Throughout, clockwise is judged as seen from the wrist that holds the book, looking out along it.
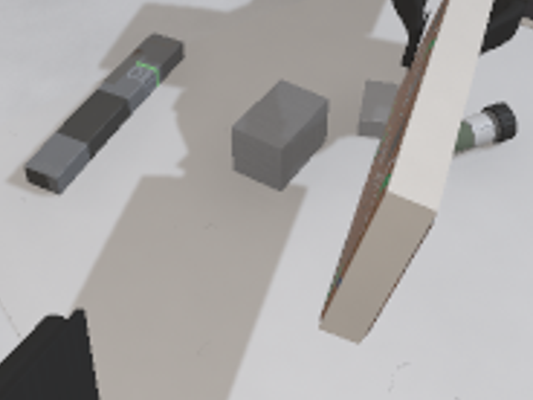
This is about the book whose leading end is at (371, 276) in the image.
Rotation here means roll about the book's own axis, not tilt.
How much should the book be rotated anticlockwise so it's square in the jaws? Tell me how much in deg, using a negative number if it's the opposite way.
-6
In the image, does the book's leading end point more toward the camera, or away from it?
toward
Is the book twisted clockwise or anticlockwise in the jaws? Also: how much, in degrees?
6 deg anticlockwise
